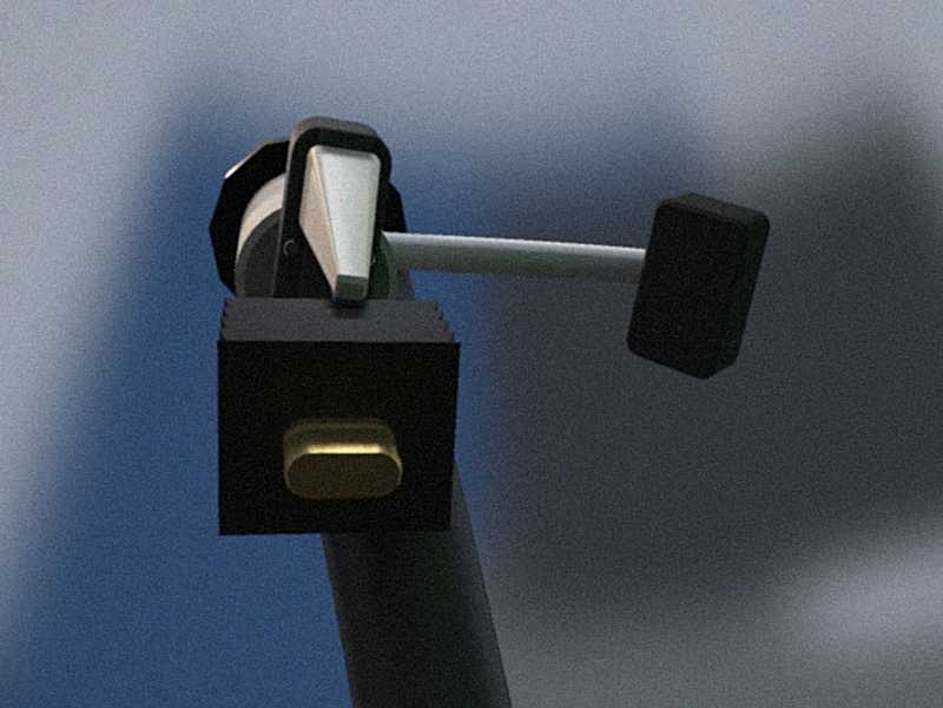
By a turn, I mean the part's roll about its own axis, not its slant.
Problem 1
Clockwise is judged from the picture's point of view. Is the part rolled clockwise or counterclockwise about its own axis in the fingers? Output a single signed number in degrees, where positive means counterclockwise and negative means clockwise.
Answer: 7
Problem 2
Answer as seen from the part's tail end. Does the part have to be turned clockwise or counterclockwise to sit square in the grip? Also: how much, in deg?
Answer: Counterclockwise, 7°
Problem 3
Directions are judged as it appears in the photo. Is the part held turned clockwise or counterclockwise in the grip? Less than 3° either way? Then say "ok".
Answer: Counterclockwise
